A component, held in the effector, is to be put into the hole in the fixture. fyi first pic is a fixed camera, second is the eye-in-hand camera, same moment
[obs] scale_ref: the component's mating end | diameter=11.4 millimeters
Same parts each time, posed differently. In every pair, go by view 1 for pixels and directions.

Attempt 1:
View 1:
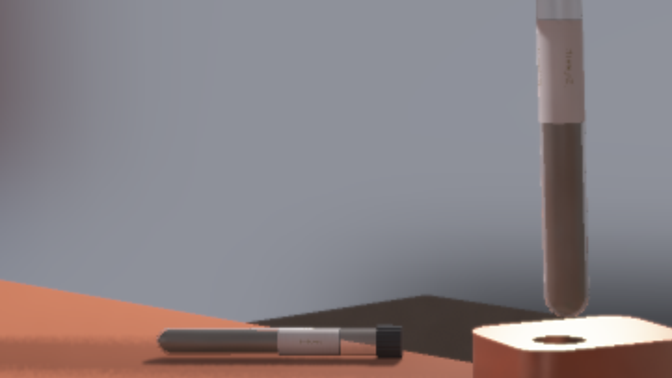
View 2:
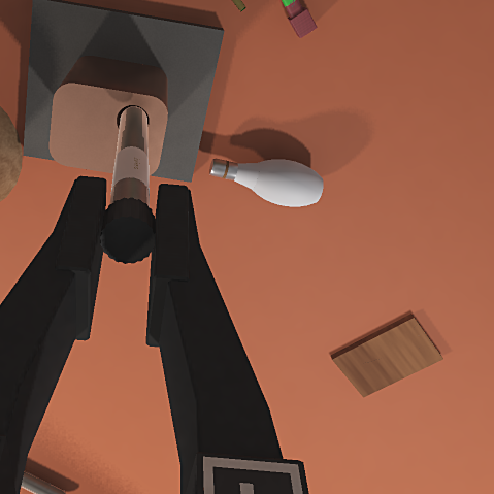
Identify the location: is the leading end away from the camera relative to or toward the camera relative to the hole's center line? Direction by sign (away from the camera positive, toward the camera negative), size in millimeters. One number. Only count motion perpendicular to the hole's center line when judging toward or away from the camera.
-4.1
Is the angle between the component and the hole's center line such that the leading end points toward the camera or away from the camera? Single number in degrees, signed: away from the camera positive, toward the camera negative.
1
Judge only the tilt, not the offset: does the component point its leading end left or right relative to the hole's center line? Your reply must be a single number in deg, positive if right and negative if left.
2
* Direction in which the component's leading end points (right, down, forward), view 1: [0.00, 0.97, 0.23]

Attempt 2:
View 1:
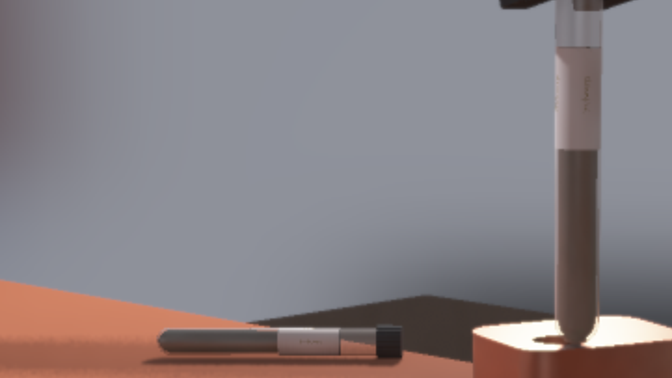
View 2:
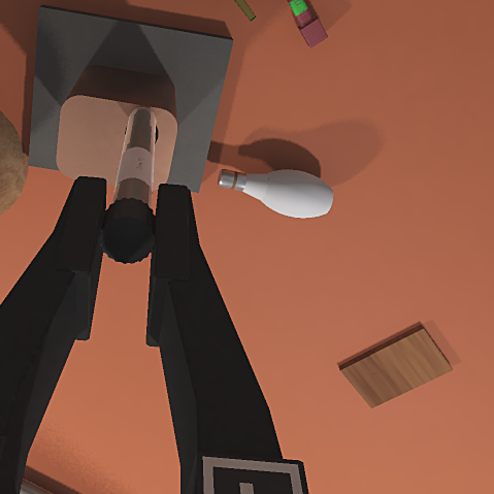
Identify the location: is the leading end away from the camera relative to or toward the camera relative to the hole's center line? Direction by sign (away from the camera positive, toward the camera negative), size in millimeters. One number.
-6.3
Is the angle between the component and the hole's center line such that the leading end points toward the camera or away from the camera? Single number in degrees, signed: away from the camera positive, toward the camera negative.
0
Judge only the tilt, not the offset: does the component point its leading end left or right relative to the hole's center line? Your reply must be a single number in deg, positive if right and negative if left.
0
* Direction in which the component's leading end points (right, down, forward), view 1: [-0.03, 0.98, 0.20]

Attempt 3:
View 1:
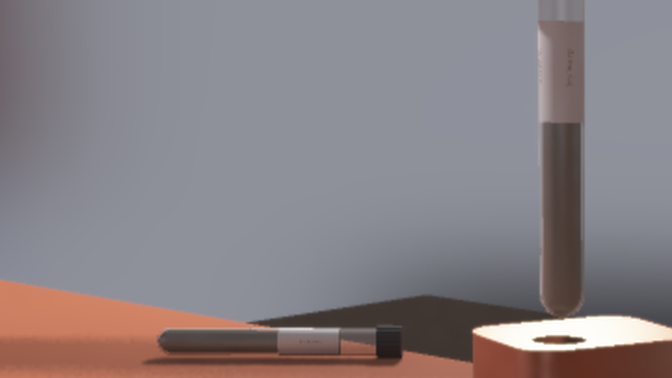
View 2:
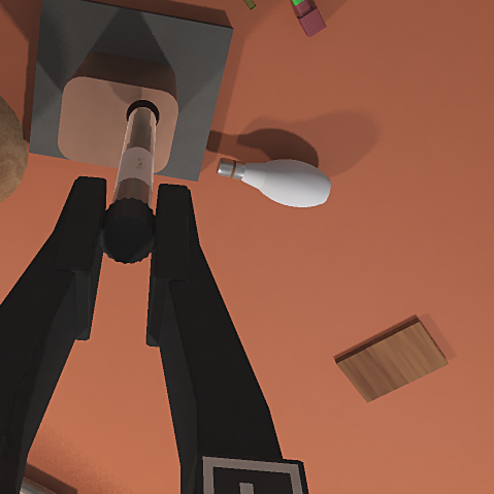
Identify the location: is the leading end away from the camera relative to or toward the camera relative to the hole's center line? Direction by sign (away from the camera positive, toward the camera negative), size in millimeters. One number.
-1.3
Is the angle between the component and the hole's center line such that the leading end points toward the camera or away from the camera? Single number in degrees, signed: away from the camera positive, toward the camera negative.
-1
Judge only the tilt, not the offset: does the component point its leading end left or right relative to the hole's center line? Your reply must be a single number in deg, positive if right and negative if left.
1
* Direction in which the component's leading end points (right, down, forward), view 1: [-0.02, 0.98, 0.19]
